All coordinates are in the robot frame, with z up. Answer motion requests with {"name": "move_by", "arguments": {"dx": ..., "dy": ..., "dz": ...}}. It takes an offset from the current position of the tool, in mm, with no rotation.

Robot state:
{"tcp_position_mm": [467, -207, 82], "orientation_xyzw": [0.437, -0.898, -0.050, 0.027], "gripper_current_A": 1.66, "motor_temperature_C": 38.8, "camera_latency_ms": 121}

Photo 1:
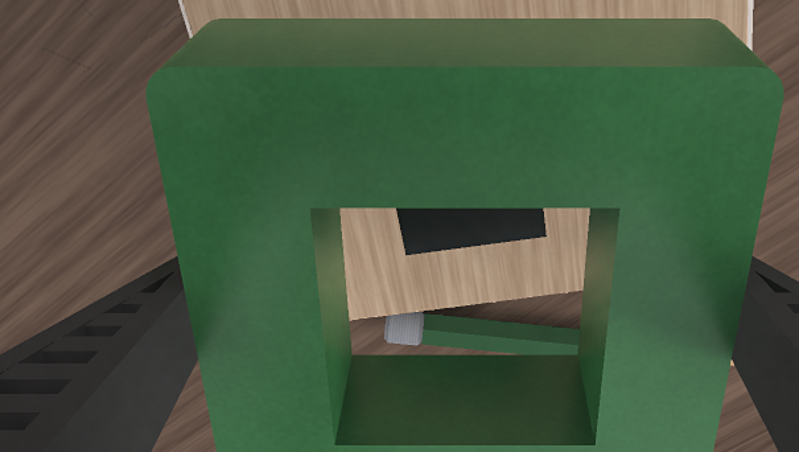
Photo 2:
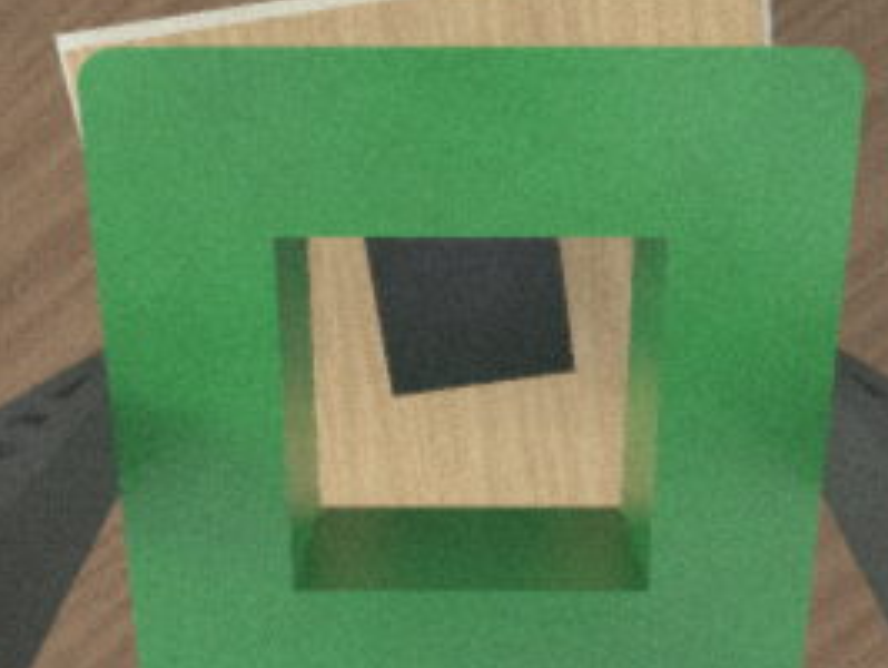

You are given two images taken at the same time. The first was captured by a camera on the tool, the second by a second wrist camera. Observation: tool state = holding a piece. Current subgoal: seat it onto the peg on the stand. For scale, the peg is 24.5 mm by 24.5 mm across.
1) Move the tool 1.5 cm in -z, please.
{"name": "move_by", "arguments": {"dx": 0, "dy": 0, "dz": -15}}
